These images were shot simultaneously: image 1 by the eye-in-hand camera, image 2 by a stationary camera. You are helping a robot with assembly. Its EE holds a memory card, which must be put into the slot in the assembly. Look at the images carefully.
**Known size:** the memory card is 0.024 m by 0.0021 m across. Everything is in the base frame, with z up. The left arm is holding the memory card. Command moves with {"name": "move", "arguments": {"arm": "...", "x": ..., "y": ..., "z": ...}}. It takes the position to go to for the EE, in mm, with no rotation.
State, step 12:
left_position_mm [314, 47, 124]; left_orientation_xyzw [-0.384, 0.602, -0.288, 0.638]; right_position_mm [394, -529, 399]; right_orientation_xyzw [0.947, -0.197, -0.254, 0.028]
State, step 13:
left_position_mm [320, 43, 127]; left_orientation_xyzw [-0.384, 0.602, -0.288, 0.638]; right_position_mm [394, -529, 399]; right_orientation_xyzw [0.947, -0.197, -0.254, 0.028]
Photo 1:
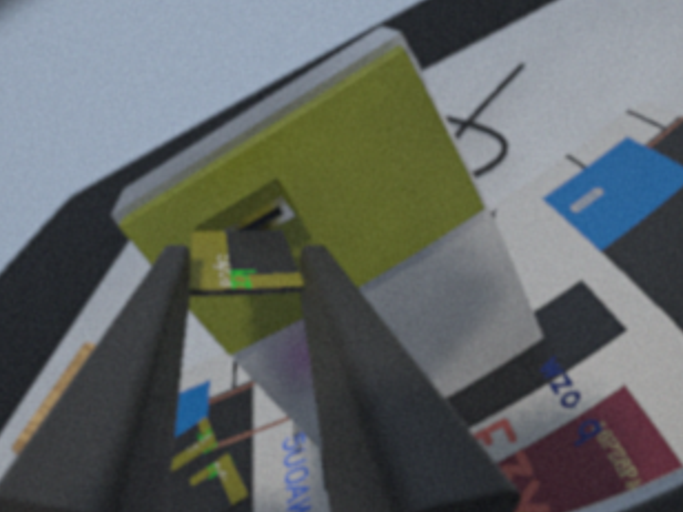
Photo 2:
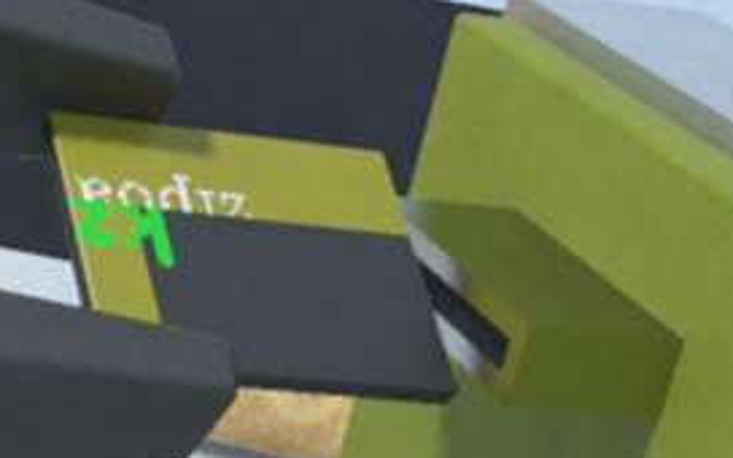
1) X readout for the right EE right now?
394 mm
